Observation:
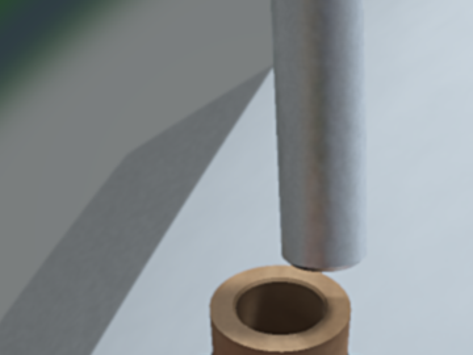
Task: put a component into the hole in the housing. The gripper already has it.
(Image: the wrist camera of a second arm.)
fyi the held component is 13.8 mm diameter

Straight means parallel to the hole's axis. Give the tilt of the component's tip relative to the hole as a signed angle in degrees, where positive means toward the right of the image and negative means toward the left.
+3°
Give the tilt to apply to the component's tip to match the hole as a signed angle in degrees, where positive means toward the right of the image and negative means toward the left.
-3°
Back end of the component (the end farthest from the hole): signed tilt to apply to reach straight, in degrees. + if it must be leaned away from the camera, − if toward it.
-14°
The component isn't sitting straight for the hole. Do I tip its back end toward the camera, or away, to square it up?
Toward
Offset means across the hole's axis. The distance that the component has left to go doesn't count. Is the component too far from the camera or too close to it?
Too far from the camera, by 0.7 mm.
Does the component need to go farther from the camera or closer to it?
Closer to the camera, by 0.7 mm.
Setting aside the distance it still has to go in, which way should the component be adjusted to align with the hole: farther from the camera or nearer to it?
Nearer
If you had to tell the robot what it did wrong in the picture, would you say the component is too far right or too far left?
I'd say it's too far right.
